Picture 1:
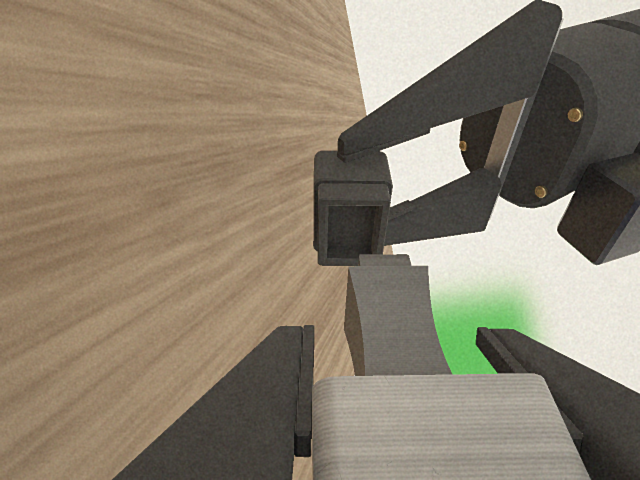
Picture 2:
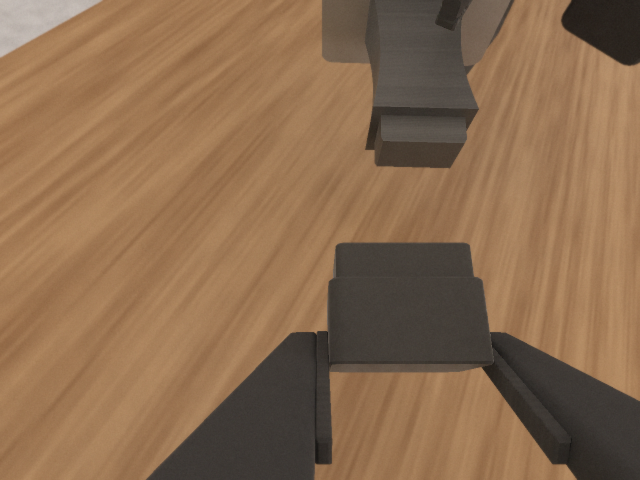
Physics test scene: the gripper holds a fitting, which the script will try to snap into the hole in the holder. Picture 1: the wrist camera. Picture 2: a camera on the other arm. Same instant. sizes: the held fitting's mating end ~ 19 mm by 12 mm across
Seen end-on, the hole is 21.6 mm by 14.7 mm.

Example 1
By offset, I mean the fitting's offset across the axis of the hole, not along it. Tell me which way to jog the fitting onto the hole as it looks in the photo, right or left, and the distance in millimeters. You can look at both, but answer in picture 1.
Left, 6 millimeters

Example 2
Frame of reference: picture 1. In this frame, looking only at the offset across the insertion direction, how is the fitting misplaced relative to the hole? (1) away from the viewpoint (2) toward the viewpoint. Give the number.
2

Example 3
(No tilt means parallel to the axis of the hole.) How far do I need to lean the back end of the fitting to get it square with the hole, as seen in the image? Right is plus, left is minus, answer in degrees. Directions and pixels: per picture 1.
-2.0°
